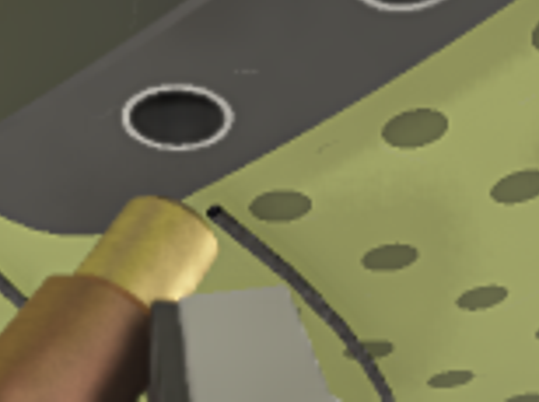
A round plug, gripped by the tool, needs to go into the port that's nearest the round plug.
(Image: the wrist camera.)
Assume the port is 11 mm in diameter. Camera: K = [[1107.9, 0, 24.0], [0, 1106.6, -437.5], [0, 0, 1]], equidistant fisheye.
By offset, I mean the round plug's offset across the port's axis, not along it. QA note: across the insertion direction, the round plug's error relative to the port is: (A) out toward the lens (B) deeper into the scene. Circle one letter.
A
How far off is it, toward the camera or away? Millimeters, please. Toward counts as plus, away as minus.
+3.3 mm
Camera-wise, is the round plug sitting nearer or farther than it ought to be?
nearer
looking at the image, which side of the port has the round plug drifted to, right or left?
right
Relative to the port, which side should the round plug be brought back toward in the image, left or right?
Left
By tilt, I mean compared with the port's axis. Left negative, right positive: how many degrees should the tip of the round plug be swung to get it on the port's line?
-27°
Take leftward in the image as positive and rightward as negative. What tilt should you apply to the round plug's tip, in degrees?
27°
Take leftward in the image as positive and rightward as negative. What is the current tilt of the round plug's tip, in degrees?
-27°
